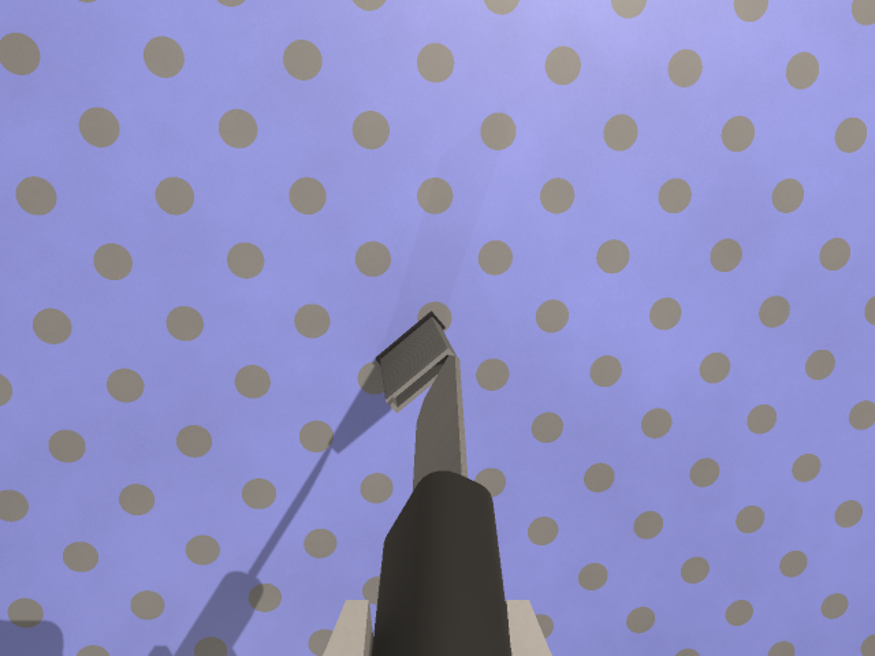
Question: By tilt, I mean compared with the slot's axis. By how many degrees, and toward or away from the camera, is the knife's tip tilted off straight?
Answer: 6 degrees, toward the camera.

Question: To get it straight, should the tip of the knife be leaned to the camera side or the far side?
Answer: Lean it 6° to the far side.

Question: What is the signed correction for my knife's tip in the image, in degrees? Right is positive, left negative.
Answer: -9°

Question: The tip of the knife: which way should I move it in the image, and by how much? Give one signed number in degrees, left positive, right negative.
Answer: 9°

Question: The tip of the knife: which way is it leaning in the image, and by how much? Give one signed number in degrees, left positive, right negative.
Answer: -9°

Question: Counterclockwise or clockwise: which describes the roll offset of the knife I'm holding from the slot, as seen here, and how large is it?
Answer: Counterclockwise, 24°.

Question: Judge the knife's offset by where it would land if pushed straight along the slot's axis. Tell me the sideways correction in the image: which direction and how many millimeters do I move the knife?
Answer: Left, 4 mm

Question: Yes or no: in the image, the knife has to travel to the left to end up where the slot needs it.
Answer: Yes

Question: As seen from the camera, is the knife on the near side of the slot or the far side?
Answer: near
